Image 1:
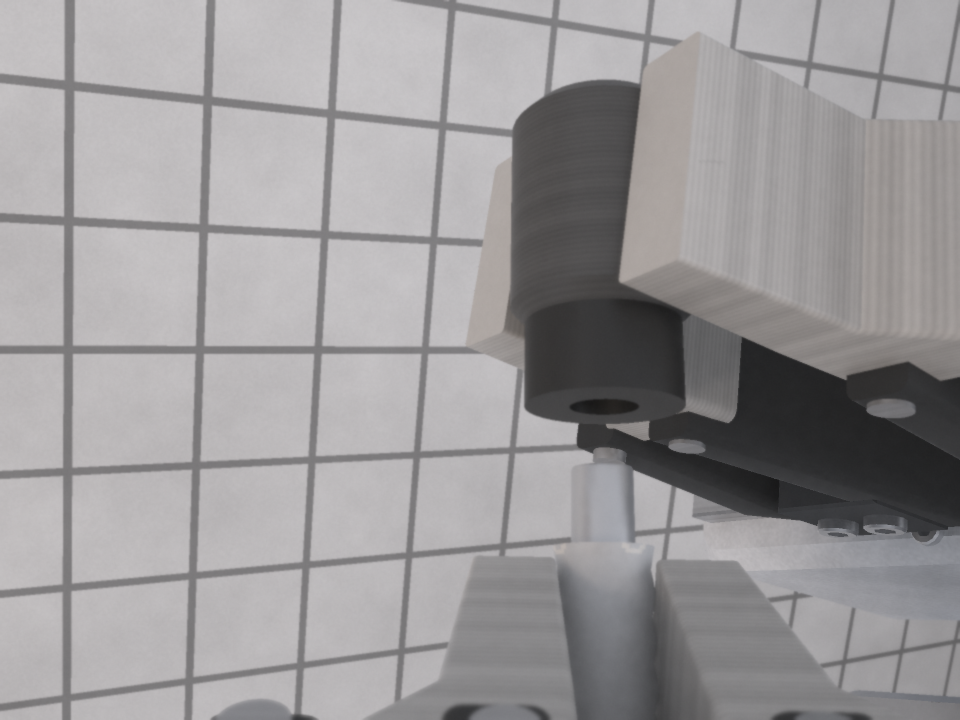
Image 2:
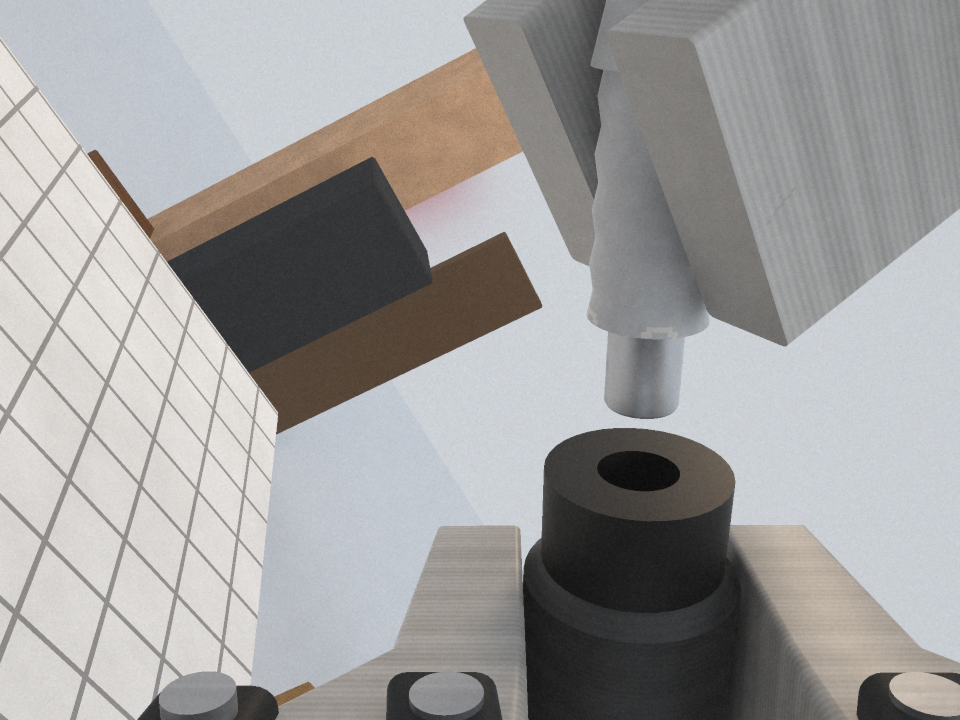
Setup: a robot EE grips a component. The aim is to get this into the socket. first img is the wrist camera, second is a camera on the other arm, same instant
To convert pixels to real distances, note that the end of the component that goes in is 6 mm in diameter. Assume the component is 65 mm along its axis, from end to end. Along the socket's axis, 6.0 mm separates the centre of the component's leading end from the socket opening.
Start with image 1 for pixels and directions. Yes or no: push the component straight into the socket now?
Yes. It's lined up and straight, so slide it straight in.
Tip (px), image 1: (601, 467)
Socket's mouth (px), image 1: (604, 407)
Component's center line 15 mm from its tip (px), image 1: (604, 629)
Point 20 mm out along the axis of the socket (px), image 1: (607, 617)
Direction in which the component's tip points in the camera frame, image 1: [0.02, -0.96, 0.28]
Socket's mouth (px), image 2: (638, 470)
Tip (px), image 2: (641, 403)
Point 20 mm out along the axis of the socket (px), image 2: (656, 237)
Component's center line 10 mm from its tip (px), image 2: (649, 286)
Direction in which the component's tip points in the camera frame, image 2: [0.00, 0.92, 0.39]
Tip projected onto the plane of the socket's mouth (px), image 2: (636, 468)
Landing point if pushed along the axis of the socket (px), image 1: (601, 407)
